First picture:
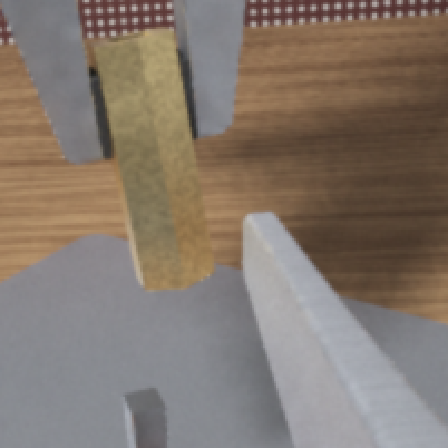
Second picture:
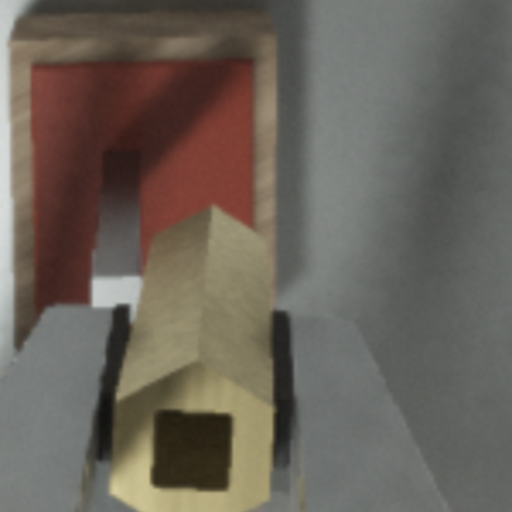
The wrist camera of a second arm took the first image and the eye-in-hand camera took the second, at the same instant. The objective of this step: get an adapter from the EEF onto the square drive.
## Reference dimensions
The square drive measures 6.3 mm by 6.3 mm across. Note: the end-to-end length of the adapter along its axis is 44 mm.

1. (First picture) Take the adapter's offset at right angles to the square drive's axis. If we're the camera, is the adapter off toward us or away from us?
away from us
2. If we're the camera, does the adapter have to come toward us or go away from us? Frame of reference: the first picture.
toward us
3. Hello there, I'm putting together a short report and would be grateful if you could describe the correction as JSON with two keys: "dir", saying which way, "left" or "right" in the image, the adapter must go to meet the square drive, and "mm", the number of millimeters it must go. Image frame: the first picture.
{"dir": "left", "mm": 8}
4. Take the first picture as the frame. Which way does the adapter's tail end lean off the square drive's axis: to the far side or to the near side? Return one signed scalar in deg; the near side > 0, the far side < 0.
-6
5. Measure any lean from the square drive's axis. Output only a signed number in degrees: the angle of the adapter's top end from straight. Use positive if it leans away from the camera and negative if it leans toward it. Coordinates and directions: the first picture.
6
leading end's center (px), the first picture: (175, 275)
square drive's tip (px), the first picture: (143, 400)
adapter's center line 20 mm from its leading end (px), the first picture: (155, 172)
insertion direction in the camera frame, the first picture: [0.08, 0.89, 0.45]
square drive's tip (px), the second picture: (117, 300)
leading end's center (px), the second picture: (208, 269)
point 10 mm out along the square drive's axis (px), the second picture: (115, 340)
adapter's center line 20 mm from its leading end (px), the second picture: (202, 338)
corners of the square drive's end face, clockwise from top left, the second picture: (92, 278), (141, 276), (141, 322), (92, 324)
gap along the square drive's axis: 17 mm
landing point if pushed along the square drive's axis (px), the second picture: (202, 208)
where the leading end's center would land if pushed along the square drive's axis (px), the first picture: (181, 353)
